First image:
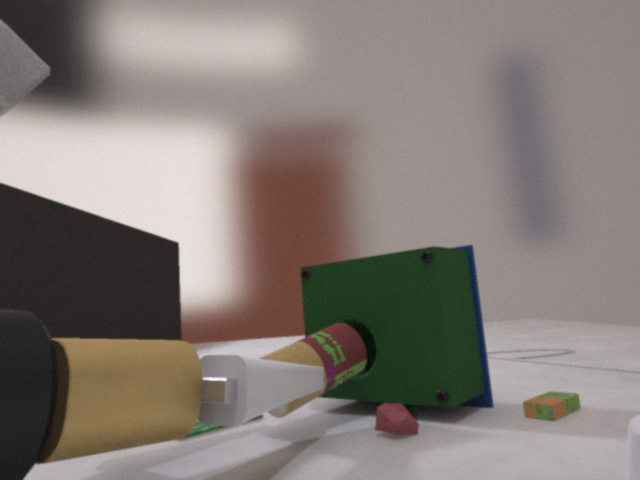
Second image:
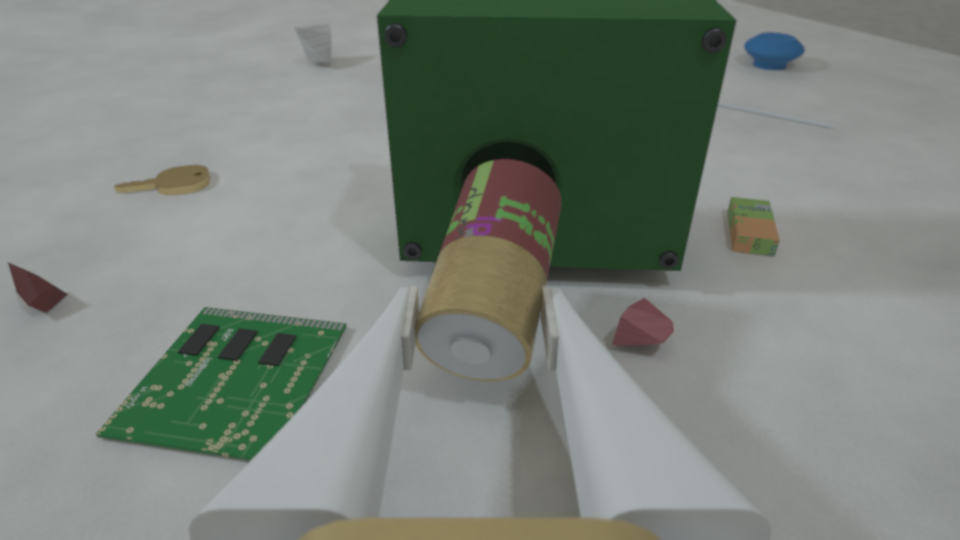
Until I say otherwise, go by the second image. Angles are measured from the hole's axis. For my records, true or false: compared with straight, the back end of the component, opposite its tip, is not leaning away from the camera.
False
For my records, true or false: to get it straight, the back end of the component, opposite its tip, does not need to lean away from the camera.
True
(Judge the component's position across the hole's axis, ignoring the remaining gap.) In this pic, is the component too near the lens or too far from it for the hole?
Too near
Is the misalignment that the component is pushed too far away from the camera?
No
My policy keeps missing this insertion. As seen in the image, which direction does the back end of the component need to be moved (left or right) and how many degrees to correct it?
Right, 8.0 degrees
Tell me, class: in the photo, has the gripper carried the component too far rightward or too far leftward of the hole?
It has carried it too far rightward.
